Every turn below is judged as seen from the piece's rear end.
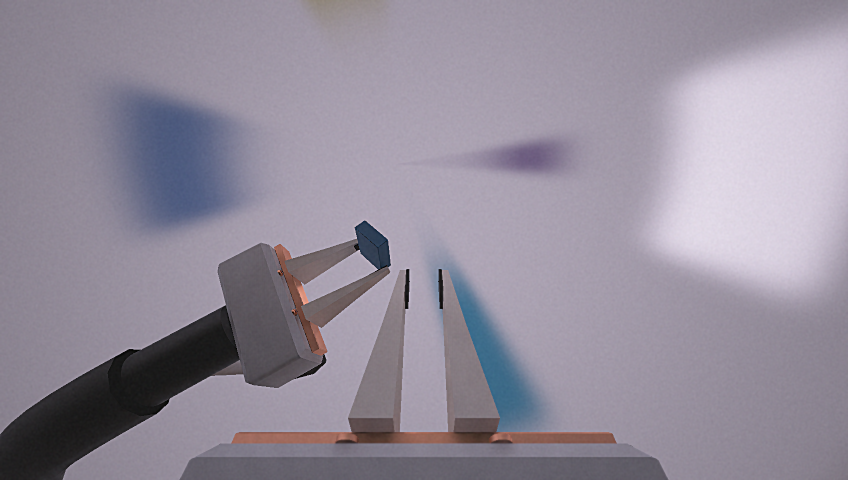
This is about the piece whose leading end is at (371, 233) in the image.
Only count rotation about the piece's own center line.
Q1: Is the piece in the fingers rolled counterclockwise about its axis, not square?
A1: No
